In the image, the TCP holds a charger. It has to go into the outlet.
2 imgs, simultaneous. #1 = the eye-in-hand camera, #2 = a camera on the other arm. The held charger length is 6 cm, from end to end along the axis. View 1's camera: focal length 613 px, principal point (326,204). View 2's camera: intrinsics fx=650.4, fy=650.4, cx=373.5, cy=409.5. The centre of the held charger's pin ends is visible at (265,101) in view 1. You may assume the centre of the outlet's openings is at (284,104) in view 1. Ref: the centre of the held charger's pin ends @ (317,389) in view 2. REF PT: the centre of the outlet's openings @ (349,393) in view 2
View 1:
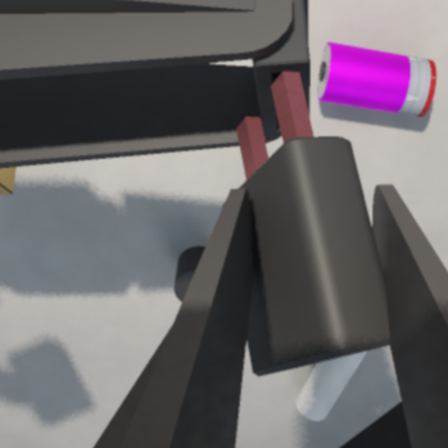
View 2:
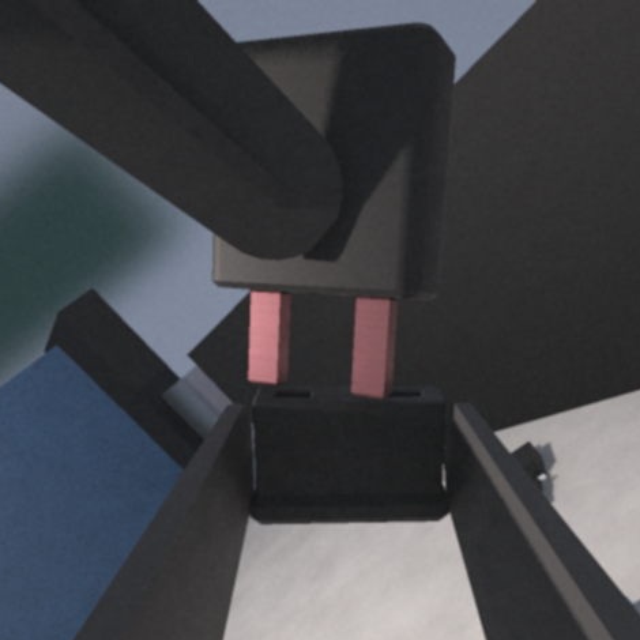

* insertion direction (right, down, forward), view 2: [-0.01, 0.96, 0.28]
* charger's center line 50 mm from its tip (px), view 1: (310,314)
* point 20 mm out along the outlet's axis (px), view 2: (349,290)
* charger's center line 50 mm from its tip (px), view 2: (331,109)
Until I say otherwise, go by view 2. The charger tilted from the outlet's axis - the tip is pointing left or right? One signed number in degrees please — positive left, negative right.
4
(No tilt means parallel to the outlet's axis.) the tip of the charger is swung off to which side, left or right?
left
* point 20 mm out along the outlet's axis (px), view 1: (291,181)
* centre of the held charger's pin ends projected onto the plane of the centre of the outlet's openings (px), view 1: (264,93)
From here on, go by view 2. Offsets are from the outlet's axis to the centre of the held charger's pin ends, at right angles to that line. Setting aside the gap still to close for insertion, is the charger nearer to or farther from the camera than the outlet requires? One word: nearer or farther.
nearer
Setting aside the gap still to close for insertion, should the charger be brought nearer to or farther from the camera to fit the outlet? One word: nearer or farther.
farther
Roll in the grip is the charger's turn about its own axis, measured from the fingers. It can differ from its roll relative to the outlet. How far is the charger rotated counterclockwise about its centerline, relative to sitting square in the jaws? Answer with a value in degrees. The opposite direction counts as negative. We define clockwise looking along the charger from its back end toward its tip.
-27
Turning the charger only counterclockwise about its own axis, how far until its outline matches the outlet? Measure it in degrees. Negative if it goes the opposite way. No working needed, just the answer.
26
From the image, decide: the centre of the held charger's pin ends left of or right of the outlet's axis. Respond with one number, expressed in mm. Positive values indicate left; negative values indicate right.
6.1
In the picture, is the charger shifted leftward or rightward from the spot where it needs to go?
It's shifted leftward.
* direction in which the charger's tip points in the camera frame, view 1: [-0.22, -0.94, 0.25]
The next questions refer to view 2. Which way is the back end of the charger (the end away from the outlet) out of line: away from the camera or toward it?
Away from the camera
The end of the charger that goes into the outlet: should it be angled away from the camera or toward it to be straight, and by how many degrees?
Away from the camera, 7°
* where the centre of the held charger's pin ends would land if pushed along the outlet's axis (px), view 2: (318,399)
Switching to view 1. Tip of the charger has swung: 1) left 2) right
1
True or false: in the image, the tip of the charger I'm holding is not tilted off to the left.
False
